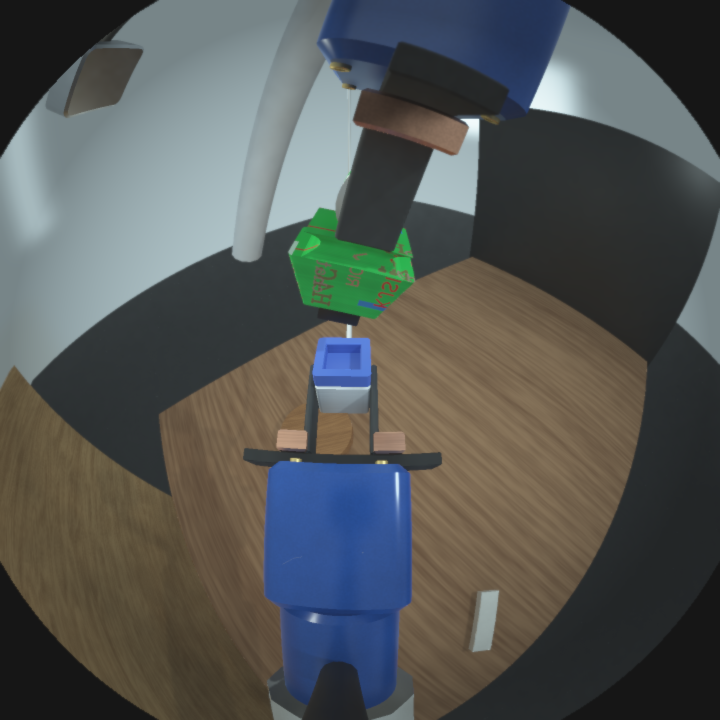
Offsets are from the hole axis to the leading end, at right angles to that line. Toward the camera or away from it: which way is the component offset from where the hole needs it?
Away
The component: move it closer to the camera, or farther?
Closer
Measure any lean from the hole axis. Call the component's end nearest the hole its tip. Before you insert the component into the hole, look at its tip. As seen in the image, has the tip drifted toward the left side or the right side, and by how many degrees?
The left side, 13 degrees
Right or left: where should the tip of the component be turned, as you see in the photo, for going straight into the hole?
right
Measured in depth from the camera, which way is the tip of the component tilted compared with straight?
Away from the camera
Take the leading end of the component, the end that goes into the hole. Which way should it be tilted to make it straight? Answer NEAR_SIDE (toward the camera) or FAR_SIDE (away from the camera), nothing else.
NEAR_SIDE
